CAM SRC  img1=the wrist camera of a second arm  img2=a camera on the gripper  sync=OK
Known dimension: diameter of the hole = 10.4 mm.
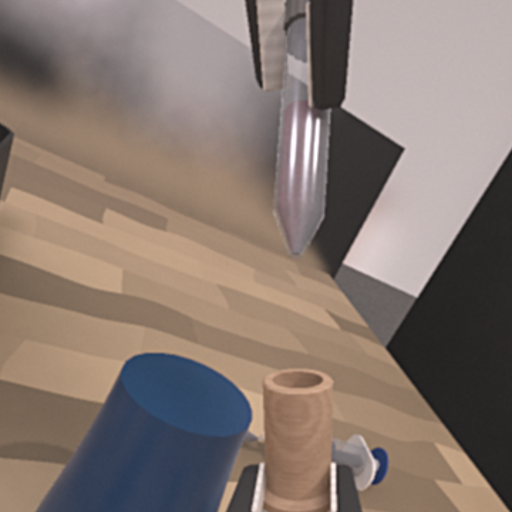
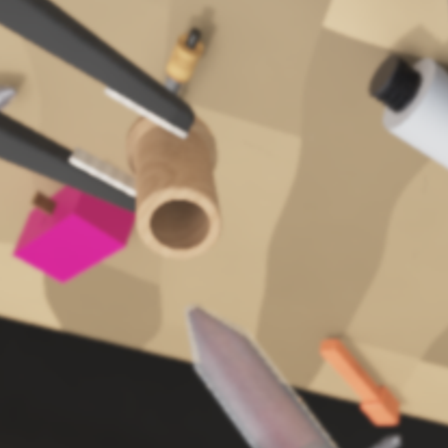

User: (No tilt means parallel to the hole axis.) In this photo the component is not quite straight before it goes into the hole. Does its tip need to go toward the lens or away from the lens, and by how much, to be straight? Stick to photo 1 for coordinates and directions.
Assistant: Away from the lens, 33°
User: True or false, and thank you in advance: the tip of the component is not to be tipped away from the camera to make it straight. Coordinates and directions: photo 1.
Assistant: False
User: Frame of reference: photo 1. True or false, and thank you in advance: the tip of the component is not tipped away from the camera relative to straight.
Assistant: True
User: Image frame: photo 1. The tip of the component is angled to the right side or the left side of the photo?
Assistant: It is angled to the left side.
